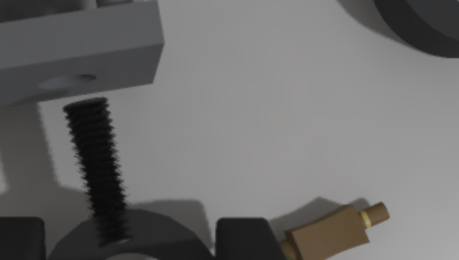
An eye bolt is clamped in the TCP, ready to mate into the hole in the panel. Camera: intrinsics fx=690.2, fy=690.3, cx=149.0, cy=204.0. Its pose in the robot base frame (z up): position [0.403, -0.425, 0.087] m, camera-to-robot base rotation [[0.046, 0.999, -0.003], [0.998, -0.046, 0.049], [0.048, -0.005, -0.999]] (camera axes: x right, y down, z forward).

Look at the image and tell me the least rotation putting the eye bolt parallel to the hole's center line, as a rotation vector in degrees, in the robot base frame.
[0, -2, -3]
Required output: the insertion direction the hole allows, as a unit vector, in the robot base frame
[-0.99, -0.12, 0.00]
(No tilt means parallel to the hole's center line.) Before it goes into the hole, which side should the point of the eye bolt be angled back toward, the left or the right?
It should be angled back toward the right.
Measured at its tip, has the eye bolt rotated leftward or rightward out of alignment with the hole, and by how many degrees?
Leftward, 3°
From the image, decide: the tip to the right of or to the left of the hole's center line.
Right
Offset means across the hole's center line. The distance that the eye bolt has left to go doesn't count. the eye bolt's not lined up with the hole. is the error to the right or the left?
to the right
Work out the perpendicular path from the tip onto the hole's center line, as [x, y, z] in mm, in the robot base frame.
[0.3, -2.3, 1.5]
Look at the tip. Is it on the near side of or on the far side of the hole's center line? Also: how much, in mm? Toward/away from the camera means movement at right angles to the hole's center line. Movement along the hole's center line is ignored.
1 mm to the far side
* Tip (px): [84, 102]
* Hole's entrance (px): [67, 81]
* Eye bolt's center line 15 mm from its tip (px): [105, 190]
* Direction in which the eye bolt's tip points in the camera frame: [-0.22, -0.97, -0.04]
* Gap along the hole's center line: 4 mm
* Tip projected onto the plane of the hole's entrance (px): [81, 81]
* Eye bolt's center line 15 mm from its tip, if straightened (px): [100, 191]
